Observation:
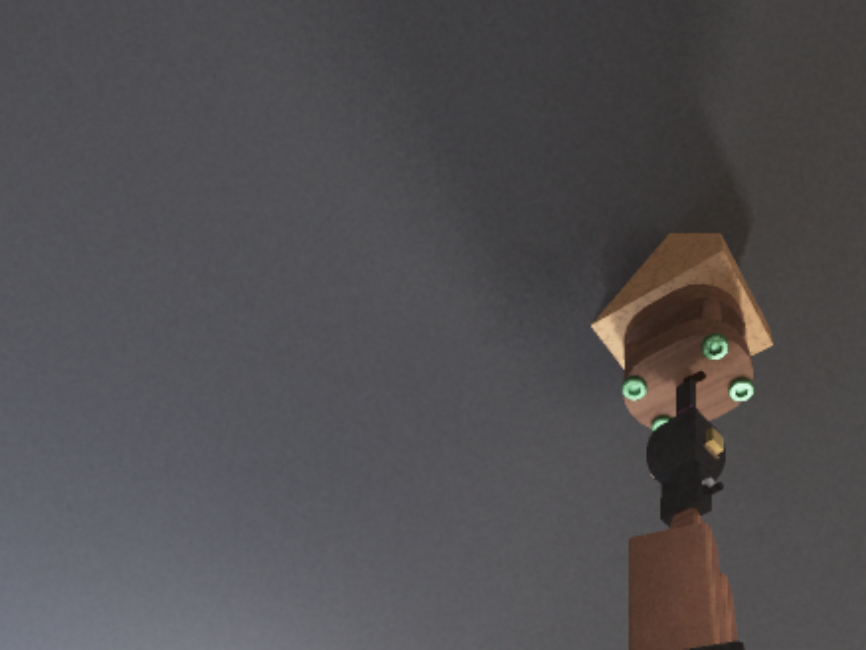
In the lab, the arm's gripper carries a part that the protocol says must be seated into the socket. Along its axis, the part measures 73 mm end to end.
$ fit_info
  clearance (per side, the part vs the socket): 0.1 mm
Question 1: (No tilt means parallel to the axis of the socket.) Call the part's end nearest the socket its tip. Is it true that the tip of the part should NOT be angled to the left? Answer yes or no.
no

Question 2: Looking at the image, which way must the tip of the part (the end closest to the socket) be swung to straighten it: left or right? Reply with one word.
left

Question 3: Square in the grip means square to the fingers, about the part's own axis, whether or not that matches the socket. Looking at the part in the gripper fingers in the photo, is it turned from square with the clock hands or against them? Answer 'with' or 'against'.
against

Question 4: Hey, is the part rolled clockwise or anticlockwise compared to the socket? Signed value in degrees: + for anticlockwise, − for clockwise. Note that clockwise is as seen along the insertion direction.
8

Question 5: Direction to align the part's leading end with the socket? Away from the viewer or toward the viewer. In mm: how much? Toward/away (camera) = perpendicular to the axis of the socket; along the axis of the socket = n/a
1.1 mm toward

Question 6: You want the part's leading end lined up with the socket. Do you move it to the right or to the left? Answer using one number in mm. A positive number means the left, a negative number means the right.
-2.3

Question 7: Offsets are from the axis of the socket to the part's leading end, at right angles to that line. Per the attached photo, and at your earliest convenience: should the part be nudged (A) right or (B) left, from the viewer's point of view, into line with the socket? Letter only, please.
A
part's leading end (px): [686, 385]
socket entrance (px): [694, 378]
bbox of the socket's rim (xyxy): [684, 371, 705, 385]
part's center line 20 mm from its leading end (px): [685, 440]
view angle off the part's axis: 38°

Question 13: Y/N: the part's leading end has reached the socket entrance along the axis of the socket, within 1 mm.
yes
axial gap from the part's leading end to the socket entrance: 0.8 mm
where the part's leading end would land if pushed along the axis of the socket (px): [685, 383]
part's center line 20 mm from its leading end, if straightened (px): [690, 439]
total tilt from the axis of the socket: 3°
